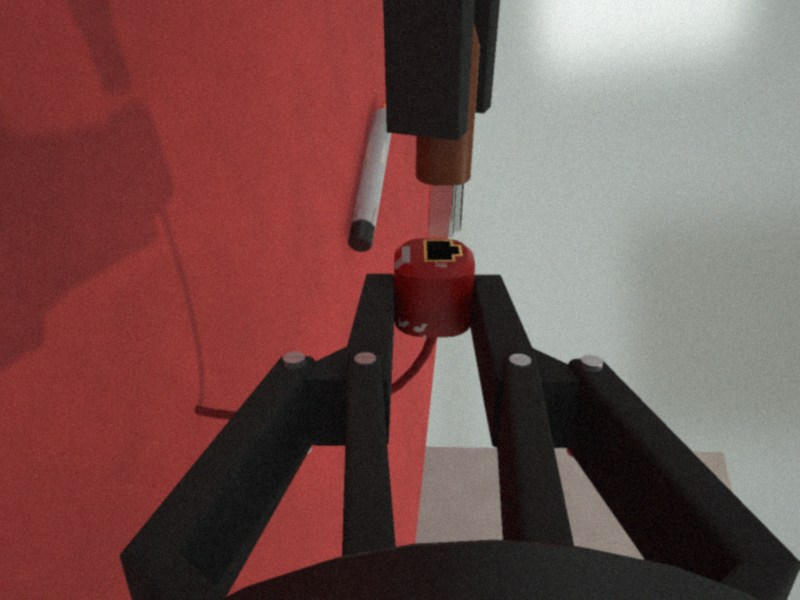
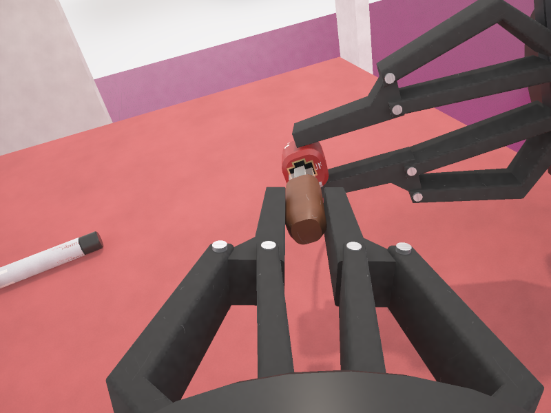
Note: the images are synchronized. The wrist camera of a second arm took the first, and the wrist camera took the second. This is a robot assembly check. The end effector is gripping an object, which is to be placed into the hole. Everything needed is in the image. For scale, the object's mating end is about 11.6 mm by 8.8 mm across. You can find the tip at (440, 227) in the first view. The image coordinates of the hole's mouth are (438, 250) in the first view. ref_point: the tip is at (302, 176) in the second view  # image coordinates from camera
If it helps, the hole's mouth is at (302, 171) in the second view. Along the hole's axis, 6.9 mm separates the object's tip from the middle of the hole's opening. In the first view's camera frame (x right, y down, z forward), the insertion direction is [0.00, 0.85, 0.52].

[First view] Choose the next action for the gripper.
It's lined up and straight, so guide it straight in.
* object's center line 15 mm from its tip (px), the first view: (442, 175)
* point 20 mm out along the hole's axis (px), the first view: (441, 182)
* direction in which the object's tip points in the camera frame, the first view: [-0.01, 0.85, 0.52]
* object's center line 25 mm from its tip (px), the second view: (304, 199)
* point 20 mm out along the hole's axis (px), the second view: (303, 188)
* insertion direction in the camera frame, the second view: [0.03, -0.45, 0.89]
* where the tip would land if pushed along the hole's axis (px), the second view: (302, 171)
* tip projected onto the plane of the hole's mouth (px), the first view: (439, 250)
